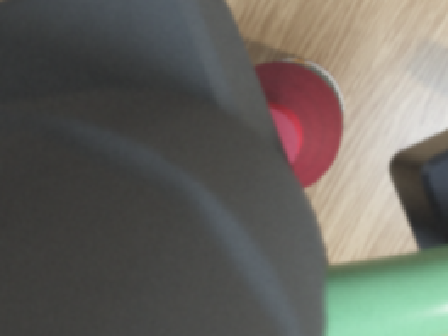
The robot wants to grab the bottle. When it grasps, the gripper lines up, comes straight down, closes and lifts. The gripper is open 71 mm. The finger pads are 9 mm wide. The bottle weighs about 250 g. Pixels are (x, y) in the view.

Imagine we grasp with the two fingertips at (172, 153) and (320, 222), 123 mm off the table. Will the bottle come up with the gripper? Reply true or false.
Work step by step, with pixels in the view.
Way in: clear.
Between the pads: nothing. They close 6 mm to the side of it.
Answer: false
